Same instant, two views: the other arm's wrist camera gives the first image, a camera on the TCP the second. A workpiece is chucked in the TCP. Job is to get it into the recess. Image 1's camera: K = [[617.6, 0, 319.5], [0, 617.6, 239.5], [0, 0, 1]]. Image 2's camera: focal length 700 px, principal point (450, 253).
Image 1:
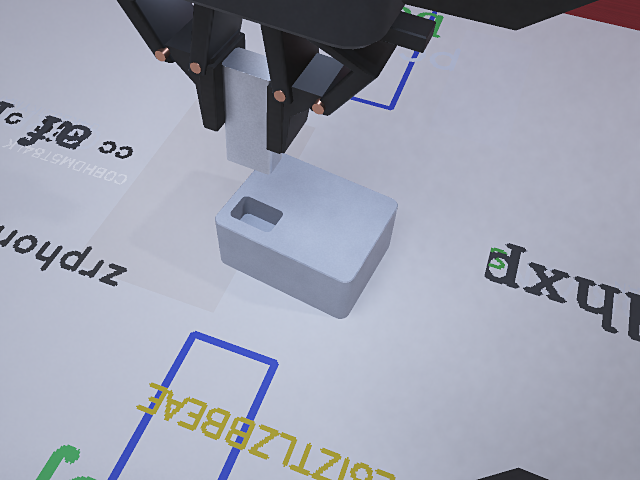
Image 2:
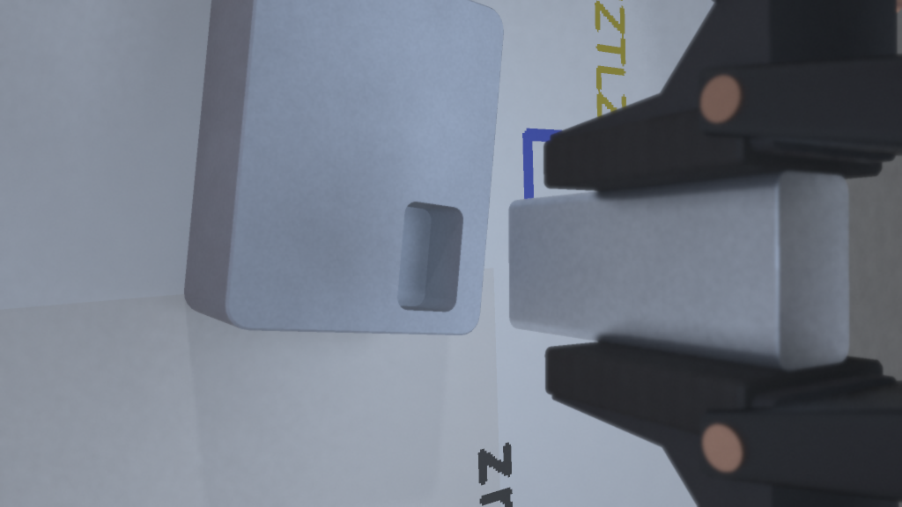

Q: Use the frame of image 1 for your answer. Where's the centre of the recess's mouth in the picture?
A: (256, 213)
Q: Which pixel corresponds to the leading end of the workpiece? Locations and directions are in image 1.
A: (254, 157)
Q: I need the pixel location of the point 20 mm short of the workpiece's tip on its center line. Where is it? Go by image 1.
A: (254, 122)
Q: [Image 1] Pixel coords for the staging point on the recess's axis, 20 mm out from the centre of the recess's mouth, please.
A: (254, 186)
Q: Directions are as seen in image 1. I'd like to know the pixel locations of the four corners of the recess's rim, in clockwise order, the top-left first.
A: (244, 194), (285, 212), (269, 233), (228, 214)
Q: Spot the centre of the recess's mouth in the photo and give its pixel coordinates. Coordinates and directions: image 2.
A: (431, 257)
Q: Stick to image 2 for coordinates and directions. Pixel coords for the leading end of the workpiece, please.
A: (540, 263)
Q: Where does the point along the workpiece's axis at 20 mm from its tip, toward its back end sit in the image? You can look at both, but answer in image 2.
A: (626, 265)
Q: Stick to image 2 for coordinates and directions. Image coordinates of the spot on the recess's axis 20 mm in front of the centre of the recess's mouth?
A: (486, 260)
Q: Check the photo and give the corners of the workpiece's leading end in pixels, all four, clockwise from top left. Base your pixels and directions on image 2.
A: (508, 199), (570, 201), (571, 324), (509, 329)
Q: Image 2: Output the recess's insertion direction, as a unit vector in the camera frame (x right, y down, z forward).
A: [-0.55, -0.03, 0.83]
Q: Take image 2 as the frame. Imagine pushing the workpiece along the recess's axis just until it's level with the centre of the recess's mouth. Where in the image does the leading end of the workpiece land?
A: (426, 257)
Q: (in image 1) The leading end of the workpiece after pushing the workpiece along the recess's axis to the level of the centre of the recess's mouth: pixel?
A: (257, 212)
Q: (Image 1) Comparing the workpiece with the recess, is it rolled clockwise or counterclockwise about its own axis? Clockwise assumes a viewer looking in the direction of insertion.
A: counterclockwise
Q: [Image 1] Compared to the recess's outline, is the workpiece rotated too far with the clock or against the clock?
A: against
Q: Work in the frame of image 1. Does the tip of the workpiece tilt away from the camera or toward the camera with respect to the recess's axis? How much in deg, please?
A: 1° toward
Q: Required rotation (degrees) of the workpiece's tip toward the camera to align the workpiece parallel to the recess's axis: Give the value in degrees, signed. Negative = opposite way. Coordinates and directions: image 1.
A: -1
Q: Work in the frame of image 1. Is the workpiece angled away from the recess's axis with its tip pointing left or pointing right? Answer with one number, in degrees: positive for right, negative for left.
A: -2
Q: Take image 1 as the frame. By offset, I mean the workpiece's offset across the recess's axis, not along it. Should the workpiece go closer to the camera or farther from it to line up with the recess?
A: Closer
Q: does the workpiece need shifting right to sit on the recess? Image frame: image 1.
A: no
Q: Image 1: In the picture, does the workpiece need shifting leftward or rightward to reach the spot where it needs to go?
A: It needs shifting leftward.
